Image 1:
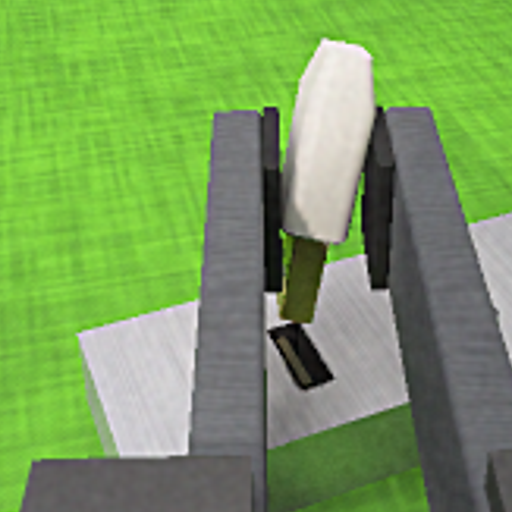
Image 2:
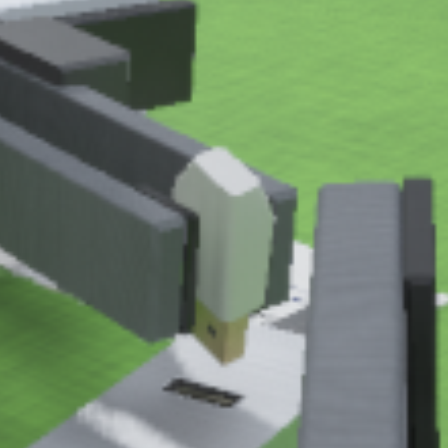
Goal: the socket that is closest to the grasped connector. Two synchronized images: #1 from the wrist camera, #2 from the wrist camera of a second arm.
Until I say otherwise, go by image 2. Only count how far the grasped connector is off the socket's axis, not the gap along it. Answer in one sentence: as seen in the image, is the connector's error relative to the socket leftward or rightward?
Its error is rightward.
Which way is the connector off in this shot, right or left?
It's off to the right.
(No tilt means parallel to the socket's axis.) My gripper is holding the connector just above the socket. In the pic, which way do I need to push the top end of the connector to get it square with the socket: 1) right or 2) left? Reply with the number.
2
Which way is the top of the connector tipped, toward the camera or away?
toward
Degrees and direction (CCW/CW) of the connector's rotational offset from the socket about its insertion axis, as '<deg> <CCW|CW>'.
21.8 CW
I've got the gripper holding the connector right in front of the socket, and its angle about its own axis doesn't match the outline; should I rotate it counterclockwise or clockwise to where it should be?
Rotate it 21.8° counterclockwise.
